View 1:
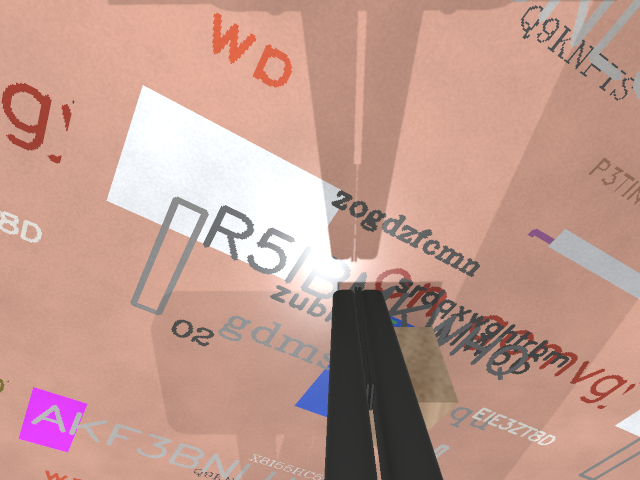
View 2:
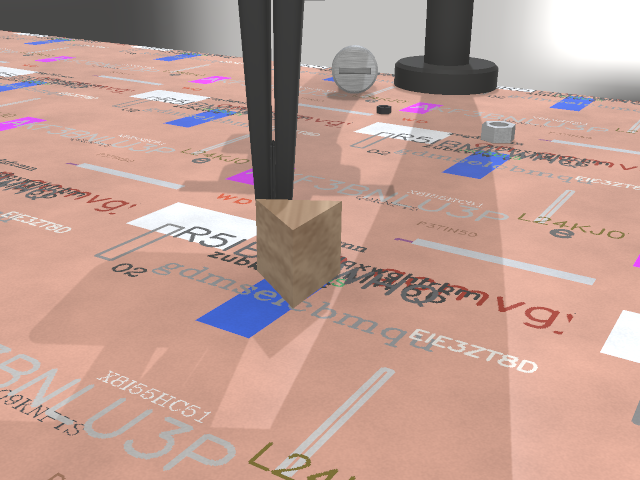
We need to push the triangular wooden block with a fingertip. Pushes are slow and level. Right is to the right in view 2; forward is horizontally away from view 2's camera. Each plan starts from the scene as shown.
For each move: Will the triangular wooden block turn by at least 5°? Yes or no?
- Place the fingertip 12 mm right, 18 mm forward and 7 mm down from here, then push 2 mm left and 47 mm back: No
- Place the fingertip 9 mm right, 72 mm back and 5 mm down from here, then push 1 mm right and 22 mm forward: No
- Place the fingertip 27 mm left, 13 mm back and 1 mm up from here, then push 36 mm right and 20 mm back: Yes
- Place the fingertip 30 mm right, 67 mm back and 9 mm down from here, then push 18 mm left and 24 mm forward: Yes
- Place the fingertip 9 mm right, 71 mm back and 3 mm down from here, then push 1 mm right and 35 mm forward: No
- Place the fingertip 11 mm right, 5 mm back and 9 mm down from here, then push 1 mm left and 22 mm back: No
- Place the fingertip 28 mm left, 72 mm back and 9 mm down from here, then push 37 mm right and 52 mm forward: Yes
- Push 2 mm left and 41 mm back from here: Yes
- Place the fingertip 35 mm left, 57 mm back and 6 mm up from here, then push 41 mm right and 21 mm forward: No
